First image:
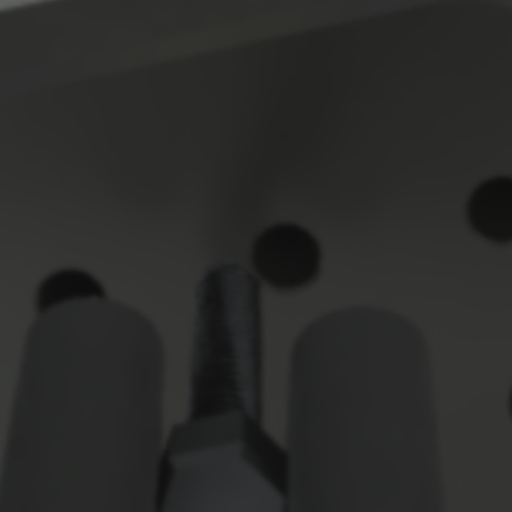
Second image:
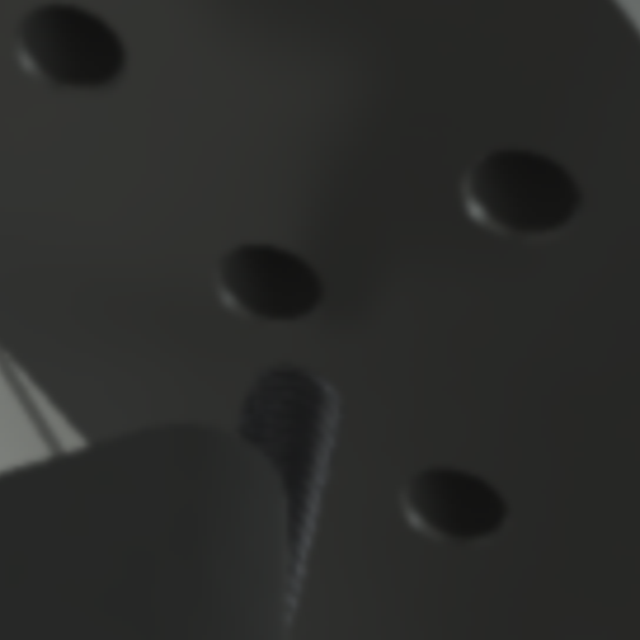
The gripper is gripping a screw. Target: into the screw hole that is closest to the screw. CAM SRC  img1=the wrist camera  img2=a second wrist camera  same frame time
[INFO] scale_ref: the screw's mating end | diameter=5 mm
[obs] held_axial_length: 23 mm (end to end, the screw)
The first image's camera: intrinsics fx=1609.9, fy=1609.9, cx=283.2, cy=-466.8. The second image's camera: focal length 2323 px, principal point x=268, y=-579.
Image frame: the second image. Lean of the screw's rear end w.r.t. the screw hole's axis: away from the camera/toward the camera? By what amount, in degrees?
toward, 2°
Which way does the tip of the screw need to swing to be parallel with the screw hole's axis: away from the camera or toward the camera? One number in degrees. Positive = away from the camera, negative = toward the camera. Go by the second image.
-2
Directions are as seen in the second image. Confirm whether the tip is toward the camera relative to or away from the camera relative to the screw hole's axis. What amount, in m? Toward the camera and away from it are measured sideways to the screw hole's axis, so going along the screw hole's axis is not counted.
away, 0.0030 m
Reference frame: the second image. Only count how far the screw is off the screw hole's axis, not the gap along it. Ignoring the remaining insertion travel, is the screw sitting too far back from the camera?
Yes.
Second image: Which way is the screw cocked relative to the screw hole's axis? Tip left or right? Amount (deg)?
left, 1°
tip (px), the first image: x=229, y=290
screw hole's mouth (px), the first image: x=286, y=258
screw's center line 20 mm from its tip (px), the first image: x=222, y=479
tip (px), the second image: x=295, y=399
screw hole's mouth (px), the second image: x=269, y=287
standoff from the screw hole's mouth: 0.0034 m
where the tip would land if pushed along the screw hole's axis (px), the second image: x=311, y=345
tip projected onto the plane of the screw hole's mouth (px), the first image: x=231, y=265
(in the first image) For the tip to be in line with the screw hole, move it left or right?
right
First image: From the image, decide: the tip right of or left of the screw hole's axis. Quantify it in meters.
left, 0.0041 m
